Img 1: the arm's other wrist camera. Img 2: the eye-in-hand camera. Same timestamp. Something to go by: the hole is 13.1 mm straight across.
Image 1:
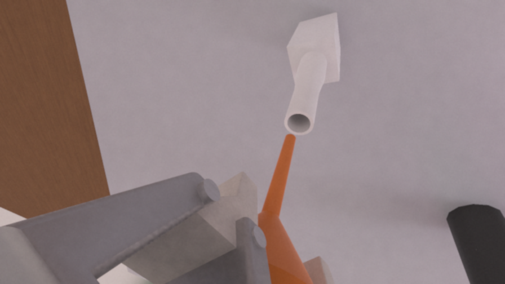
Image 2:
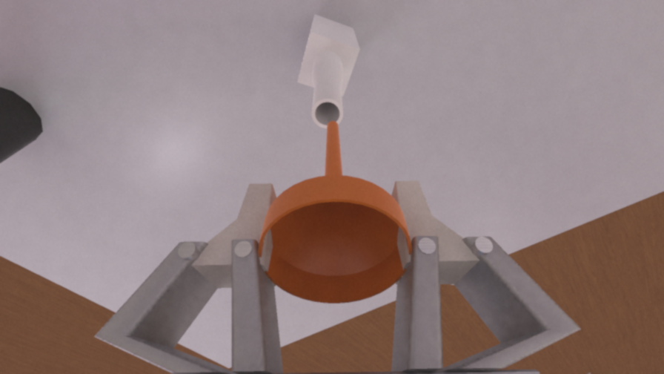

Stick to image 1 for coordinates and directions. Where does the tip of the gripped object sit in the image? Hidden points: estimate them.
[290, 138]
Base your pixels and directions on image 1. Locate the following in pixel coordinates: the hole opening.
[298, 123]
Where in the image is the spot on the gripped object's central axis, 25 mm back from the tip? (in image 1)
[281, 172]
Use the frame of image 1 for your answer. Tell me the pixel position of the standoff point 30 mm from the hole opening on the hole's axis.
[290, 159]
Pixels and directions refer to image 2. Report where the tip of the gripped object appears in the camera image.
[332, 126]
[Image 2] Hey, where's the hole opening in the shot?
[327, 113]
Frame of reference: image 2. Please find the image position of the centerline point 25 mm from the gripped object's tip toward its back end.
[333, 152]
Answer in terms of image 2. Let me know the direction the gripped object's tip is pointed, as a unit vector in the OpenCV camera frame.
[-0.01, -0.59, 0.80]
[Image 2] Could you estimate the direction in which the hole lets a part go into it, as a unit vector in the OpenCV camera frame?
[-0.01, -0.59, 0.80]
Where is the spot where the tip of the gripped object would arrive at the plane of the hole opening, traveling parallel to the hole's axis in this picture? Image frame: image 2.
[332, 112]
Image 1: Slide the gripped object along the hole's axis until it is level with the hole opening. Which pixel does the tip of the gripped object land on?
[295, 120]
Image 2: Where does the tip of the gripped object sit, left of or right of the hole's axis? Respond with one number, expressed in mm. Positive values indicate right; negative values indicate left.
2.6
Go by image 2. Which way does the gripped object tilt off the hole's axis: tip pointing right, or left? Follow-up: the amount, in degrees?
0°
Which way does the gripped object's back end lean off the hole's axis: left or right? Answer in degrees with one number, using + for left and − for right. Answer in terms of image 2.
0
